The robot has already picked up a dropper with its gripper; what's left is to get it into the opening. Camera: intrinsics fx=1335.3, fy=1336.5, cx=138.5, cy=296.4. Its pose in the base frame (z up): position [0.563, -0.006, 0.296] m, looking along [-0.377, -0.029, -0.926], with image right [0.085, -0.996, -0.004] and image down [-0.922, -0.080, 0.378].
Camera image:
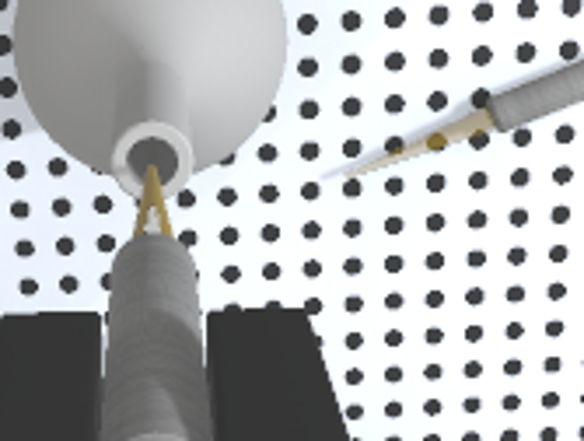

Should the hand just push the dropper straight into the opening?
Yes. It's lined up and straight, so guide it straight in.
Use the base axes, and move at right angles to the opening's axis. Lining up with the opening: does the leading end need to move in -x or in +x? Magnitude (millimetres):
0 mm
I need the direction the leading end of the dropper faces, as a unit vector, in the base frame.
[0.00, 0.00, -1.00]
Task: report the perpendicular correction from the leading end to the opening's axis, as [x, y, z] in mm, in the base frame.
[0.1, 0.0, 0.0]
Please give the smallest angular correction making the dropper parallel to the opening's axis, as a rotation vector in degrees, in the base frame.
[0, 0, 0]
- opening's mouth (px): (152, 162)
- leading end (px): (151, 169)
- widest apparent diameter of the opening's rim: 53 px
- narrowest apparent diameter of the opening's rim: 51 px
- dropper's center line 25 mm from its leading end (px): (152, 236)
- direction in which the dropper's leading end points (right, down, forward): [0.00, -0.38, 0.93]
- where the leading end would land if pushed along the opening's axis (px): (151, 163)
